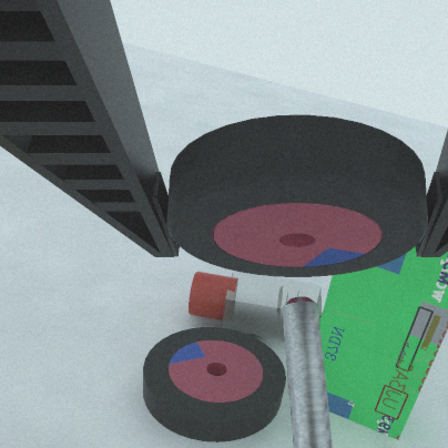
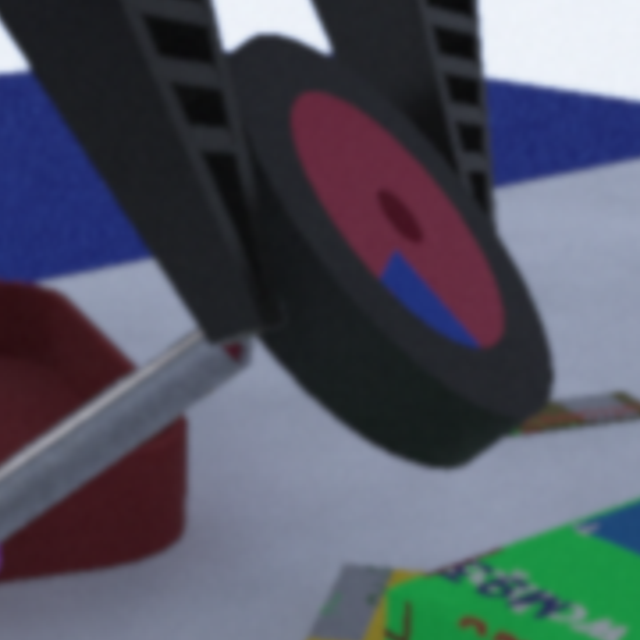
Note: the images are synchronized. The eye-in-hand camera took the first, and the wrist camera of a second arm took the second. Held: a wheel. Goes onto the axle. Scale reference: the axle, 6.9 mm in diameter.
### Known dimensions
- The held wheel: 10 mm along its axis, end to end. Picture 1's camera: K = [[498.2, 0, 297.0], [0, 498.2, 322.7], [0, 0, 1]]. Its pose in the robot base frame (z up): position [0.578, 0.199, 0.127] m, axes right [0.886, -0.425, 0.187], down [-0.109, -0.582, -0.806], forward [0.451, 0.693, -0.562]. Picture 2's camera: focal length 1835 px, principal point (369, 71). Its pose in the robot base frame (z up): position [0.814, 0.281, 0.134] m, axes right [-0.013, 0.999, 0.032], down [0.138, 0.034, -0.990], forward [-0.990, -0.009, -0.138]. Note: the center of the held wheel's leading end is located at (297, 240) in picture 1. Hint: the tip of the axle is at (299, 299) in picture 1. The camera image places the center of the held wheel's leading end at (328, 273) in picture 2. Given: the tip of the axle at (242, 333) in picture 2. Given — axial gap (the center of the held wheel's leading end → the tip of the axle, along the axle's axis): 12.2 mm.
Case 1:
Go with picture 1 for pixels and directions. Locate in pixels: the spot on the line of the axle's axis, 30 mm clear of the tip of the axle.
(286, 158)
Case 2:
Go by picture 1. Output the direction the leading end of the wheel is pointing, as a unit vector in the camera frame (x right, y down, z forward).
[0.00, 0.98, -0.21]
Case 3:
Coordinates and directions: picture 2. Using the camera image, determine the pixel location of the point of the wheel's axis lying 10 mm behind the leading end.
(397, 218)
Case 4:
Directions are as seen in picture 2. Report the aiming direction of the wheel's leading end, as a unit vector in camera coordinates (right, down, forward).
[-0.73, 0.61, 0.30]
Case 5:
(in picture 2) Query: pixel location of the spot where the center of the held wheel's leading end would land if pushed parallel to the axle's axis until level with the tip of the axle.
(240, 335)
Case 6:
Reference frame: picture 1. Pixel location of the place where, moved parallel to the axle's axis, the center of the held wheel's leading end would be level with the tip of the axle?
(303, 300)
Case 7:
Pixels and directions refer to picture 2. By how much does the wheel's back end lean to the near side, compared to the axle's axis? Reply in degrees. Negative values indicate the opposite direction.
+4.4
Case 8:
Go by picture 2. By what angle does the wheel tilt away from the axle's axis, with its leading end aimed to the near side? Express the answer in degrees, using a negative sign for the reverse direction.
-4.4
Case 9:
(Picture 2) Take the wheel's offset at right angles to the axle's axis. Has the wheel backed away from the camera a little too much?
No
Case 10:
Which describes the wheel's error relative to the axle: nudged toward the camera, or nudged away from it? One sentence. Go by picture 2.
It's nudged toward the camera.
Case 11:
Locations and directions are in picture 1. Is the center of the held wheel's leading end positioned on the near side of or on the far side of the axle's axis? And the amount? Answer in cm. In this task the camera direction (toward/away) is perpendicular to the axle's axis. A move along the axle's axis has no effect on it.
far side, 0.03 cm
